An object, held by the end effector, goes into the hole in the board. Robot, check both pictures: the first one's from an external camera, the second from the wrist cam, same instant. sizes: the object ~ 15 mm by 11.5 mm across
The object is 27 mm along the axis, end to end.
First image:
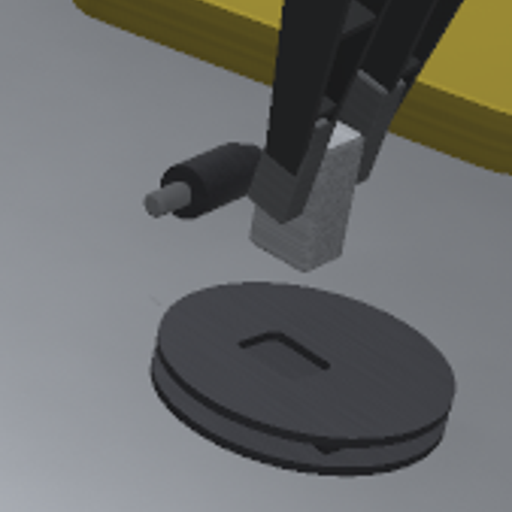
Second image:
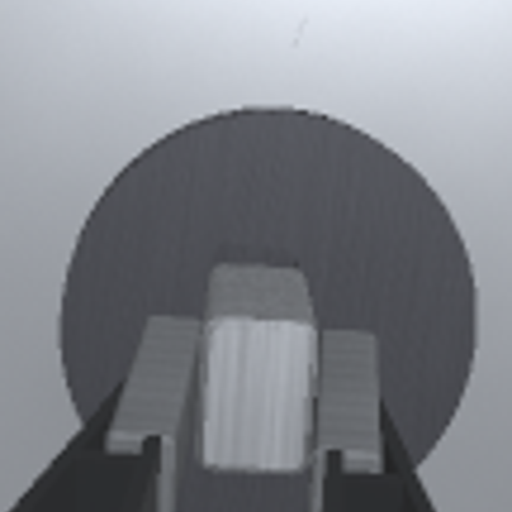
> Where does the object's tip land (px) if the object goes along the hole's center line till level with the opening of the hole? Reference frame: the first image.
(270,351)
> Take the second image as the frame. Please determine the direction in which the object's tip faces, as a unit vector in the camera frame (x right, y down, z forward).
[-0.04, -0.01, 1.00]
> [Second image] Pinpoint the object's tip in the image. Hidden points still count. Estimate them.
(254,328)
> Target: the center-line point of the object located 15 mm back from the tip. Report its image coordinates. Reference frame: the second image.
(255,364)
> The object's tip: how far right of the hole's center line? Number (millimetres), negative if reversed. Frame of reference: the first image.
-2.7
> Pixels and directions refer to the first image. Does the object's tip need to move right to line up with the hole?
Yes
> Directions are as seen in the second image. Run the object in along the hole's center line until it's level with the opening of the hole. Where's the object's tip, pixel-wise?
(239,285)
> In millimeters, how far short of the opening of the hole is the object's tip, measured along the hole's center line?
22.4 mm
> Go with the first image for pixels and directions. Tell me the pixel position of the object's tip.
(294,250)
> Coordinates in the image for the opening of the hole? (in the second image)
(248,303)
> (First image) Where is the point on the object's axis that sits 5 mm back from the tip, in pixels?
(298,227)
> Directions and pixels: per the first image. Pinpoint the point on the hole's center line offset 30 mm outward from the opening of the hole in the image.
(316,218)
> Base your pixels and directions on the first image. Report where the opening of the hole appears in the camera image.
(284,355)
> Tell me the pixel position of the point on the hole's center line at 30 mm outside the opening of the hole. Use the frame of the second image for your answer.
(270,366)
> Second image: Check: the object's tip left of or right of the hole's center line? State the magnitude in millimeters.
1.2 mm left
